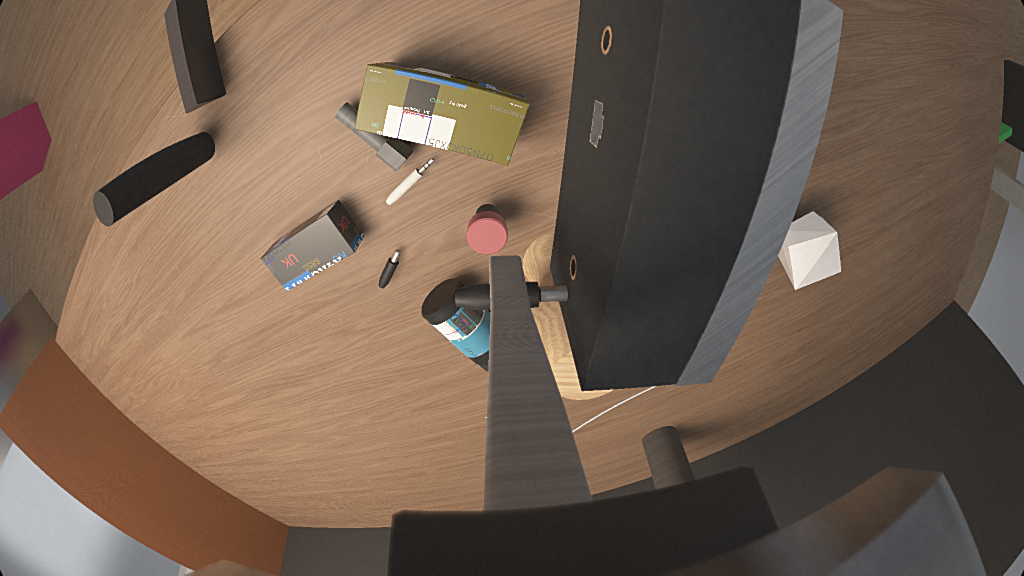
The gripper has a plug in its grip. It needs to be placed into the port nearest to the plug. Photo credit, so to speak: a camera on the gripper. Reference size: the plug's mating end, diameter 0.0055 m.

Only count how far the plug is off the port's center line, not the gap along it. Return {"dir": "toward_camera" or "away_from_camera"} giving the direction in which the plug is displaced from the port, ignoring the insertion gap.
{"dir": "away_from_camera"}

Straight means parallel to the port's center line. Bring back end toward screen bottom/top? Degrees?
Toward screen top, 3°

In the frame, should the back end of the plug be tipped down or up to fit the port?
up

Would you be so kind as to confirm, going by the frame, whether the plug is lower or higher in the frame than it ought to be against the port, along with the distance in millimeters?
Lower, 9 mm
